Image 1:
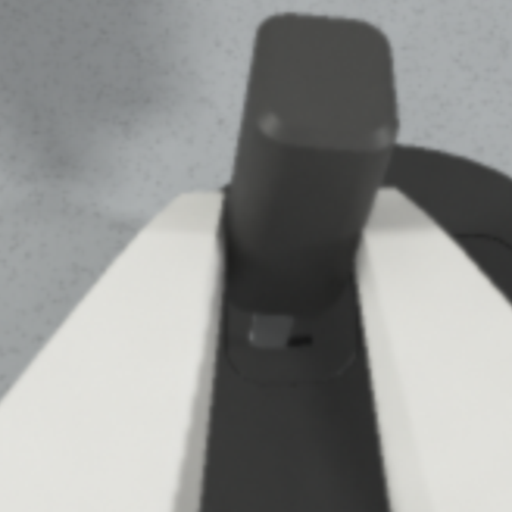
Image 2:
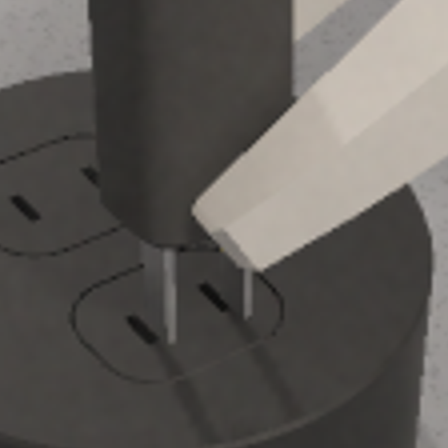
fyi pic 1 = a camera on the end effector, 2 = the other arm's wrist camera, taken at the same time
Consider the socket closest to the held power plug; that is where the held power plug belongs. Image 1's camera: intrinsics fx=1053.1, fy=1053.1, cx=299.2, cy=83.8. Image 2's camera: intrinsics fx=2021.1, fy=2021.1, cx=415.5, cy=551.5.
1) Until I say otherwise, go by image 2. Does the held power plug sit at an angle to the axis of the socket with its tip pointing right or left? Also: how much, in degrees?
0°
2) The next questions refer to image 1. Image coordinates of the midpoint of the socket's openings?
(290, 310)
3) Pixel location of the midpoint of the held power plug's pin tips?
(266, 312)
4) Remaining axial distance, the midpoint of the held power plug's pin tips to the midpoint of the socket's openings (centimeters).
0.11 cm
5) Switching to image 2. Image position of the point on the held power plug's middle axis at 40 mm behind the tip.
(192, 67)
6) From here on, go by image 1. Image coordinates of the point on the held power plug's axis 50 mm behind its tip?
(311, 137)
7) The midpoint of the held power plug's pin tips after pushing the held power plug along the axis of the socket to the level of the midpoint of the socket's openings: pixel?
(267, 316)
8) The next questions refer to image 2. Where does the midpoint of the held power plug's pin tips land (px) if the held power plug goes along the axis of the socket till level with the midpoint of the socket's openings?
(199, 327)
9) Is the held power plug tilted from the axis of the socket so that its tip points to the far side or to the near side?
Near side
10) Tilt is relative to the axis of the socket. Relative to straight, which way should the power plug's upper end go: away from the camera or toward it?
Its upper end should go toward the camera.
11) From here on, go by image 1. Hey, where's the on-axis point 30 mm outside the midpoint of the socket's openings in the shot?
(288, 202)
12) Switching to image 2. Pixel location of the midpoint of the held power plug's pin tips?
(199, 321)
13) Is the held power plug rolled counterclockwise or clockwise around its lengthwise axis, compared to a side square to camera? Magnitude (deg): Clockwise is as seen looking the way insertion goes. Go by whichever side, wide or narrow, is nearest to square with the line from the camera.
Counterclockwise, 30°
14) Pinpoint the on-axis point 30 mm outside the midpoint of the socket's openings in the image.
(174, 148)
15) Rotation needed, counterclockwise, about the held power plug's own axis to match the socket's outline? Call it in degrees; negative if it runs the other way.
3
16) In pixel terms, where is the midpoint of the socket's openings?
(178, 313)
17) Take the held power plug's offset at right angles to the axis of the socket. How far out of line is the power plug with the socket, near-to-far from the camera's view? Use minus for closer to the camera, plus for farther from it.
-3.1 mm
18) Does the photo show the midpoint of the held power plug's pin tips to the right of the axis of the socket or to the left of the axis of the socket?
Right
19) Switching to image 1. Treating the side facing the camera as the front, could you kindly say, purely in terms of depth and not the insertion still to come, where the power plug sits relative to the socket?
In front of it
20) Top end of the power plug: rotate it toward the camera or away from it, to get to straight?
Away
